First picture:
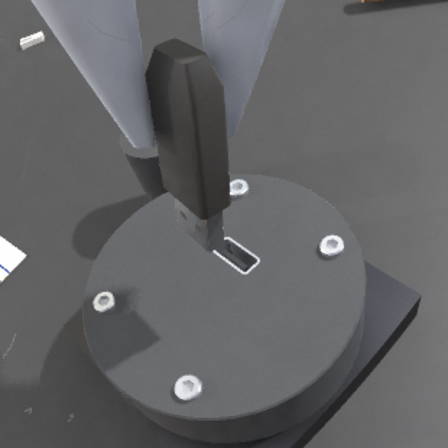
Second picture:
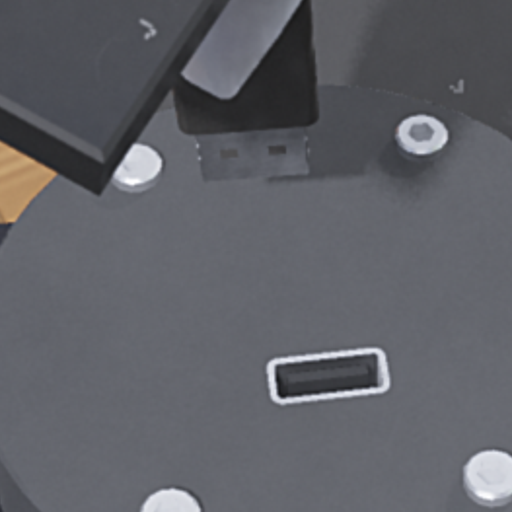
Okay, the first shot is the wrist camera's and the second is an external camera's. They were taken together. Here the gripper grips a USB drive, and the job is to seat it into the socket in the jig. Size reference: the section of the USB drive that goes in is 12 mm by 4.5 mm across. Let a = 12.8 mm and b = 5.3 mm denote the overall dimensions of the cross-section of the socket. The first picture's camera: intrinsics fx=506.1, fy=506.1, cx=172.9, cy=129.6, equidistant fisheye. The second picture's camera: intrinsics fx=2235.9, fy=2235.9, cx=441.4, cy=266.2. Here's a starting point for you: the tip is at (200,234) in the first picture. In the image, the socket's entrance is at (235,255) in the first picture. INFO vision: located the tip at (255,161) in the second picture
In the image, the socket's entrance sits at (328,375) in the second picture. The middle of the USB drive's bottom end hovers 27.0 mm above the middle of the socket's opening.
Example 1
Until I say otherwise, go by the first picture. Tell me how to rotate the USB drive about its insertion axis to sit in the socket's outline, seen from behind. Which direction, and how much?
Counterclockwise, 4 degrees
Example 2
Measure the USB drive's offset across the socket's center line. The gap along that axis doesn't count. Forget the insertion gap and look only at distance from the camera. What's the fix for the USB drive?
Move it away from the camera.
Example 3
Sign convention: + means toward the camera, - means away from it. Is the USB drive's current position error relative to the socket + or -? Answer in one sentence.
The error is +.
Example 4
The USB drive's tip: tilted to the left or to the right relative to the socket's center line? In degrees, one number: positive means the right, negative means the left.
-10
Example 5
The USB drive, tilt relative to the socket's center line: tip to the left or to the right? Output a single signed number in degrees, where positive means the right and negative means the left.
-10
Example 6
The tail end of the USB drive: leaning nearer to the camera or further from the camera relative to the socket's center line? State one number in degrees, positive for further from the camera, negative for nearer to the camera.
+2
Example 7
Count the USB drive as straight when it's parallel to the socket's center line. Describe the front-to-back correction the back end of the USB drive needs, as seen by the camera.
Leaning toward the camera
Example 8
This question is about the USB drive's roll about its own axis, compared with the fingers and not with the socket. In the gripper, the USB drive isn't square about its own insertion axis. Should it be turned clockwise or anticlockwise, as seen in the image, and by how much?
clockwise, 32°
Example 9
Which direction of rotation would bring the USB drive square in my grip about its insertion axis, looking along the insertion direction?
Clockwise
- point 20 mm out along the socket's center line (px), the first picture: (221,210)
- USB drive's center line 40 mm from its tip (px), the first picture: (183,81)
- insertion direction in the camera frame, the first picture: [0.27, 0.74, 0.62]
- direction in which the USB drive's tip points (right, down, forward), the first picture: [0.11, 0.81, 0.58]
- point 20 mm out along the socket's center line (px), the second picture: (325,269)
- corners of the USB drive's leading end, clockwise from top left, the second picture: (201,149), (307,141), (310,174), (202,183)
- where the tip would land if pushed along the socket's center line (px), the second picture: (264,310)
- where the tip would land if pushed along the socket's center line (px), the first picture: (223,293)
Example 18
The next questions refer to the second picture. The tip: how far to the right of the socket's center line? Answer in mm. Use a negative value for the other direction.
-7.3
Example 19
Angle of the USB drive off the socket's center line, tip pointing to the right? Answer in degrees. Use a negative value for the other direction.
+2
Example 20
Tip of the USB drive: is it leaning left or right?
Right.
